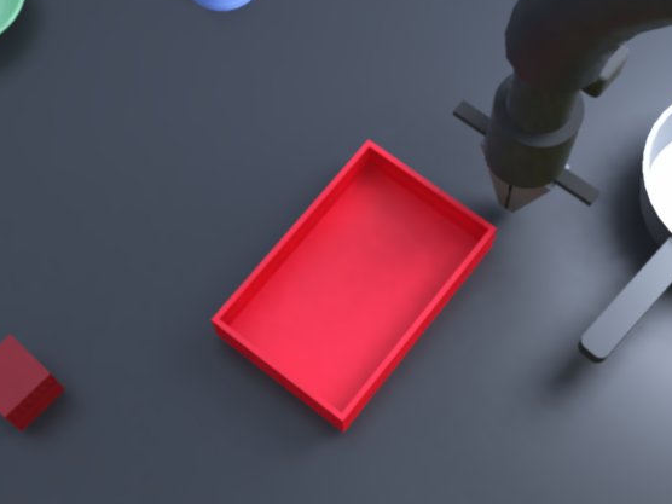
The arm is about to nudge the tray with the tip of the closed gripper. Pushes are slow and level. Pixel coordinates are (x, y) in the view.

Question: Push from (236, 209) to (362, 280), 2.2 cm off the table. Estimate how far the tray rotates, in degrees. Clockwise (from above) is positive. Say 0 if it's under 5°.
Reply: 0

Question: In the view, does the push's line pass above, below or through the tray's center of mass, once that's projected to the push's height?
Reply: Through it

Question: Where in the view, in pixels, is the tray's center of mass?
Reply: (356, 284)

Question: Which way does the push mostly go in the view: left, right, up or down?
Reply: right
